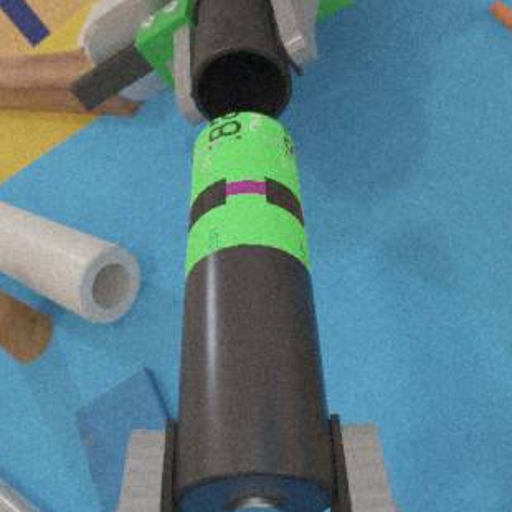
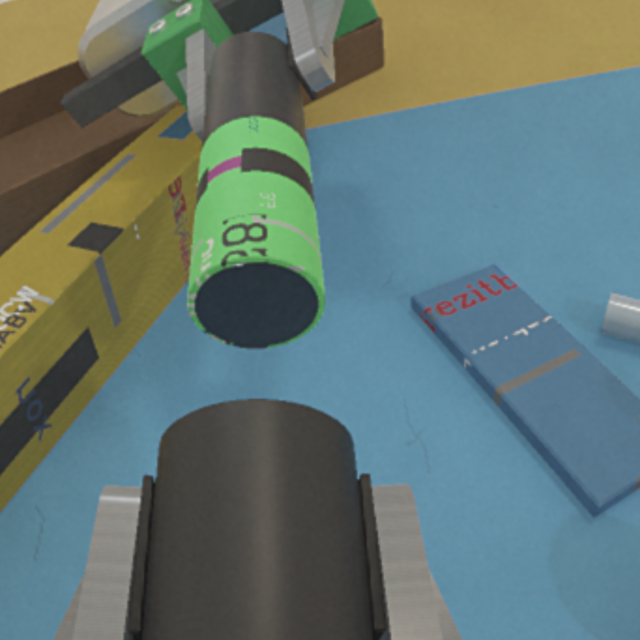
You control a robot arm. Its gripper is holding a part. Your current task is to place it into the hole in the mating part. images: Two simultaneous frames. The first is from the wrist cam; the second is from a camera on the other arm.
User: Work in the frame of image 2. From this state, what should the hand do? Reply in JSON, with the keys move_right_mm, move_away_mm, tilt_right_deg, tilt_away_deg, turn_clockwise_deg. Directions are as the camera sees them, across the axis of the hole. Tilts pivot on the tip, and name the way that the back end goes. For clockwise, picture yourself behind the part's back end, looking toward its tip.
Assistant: {"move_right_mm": -0.1, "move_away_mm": -0.2, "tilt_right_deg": 0, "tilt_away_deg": 0, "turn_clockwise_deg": 0}
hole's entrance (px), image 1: x=241, y=90
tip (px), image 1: x=244, y=153
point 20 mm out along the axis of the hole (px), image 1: x=243, y=146
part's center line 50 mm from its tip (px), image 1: x=252, y=393
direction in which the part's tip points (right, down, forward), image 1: [-0.01, -0.63, 0.77]
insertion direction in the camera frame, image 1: [-0.01, -0.64, 0.77]
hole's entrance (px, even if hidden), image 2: x=256, y=451
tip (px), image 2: x=256, y=307
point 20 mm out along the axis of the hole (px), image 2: x=255, y=317
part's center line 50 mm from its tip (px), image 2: x=254, y=108
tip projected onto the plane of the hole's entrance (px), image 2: x=257, y=451
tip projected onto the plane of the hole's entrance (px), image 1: x=241, y=91
